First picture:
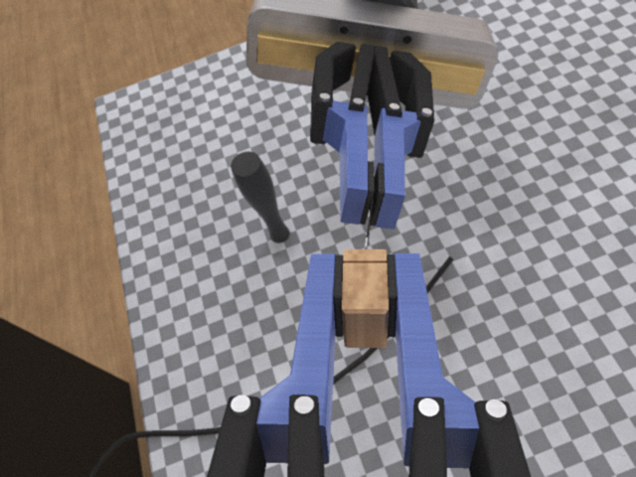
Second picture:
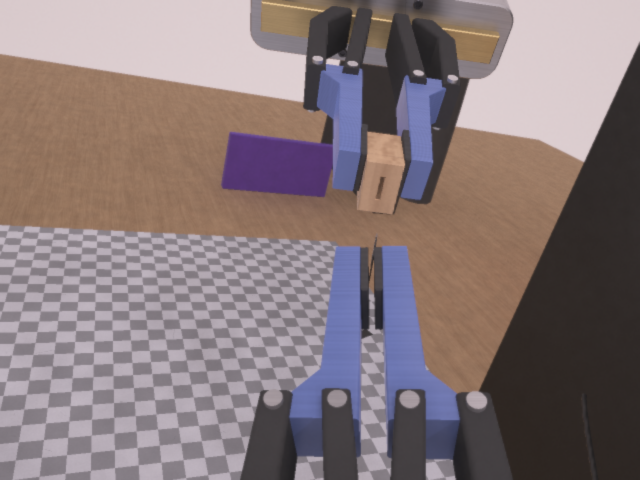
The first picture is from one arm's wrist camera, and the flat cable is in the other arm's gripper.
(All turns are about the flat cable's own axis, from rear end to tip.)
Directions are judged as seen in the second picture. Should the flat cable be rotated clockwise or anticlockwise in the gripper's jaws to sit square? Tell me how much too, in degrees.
Anticlockwise, 11 degrees
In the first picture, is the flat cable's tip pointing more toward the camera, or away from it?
Toward
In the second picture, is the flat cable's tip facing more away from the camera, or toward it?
Away
